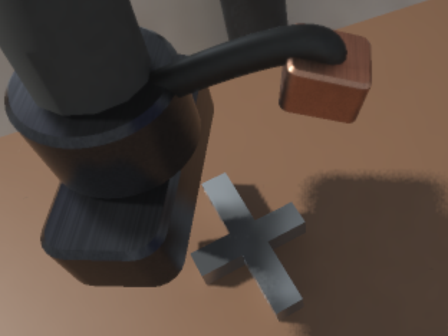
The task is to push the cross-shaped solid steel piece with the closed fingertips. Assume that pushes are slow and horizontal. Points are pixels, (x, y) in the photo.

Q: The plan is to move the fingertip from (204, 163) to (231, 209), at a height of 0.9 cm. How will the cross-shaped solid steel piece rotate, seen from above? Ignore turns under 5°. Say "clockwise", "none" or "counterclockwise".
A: none
